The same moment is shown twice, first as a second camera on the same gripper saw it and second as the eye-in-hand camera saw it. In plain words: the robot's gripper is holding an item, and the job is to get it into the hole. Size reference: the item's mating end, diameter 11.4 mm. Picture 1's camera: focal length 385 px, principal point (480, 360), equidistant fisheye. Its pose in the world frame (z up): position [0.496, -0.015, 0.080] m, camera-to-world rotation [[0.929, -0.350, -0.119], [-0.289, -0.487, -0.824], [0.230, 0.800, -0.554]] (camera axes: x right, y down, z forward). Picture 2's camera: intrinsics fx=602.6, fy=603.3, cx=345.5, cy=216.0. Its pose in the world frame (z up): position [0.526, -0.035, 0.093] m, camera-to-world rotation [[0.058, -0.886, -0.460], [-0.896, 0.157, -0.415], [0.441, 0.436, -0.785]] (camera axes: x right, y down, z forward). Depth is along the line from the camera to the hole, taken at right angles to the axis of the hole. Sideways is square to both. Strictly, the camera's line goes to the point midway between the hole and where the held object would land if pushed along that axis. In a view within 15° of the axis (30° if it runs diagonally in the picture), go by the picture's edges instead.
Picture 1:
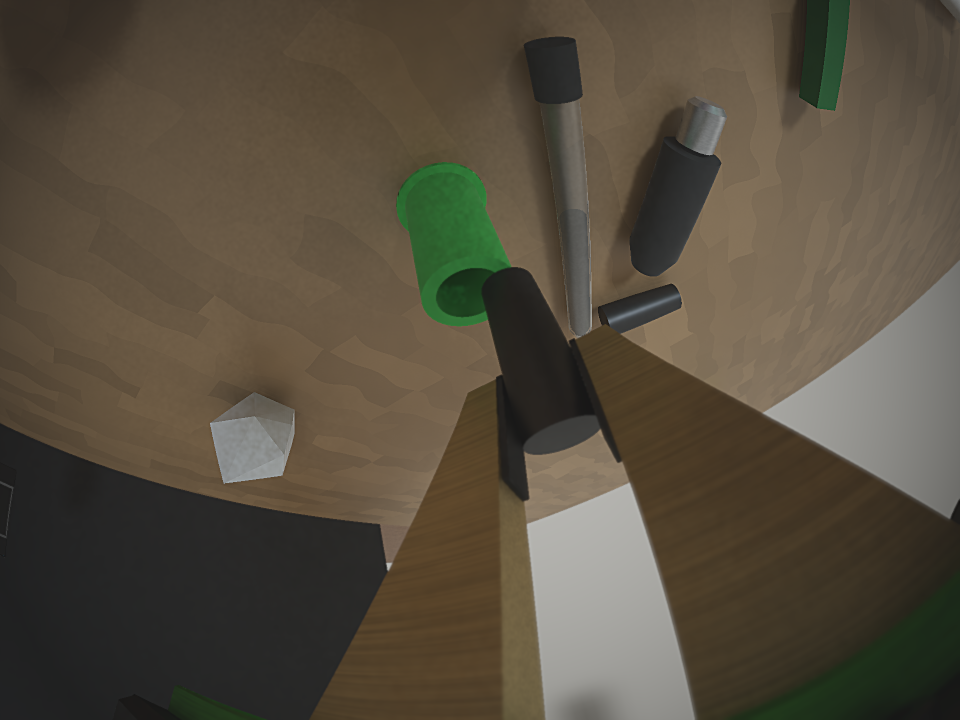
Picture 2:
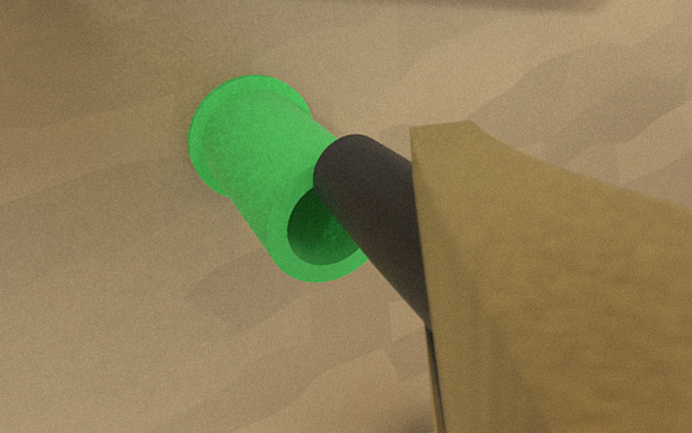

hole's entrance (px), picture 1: (470, 293)
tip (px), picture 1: (507, 287)
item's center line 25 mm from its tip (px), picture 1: (553, 406)
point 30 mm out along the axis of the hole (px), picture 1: (517, 448)
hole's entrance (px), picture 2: (332, 222)
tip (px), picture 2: (349, 172)
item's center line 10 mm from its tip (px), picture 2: (390, 207)
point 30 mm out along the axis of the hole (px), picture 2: (476, 374)
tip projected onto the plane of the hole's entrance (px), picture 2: (349, 172)
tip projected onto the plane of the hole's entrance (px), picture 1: (507, 287)
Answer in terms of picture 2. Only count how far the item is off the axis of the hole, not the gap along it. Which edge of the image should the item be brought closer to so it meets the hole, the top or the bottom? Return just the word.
bottom
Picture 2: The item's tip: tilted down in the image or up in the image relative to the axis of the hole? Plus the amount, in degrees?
0°
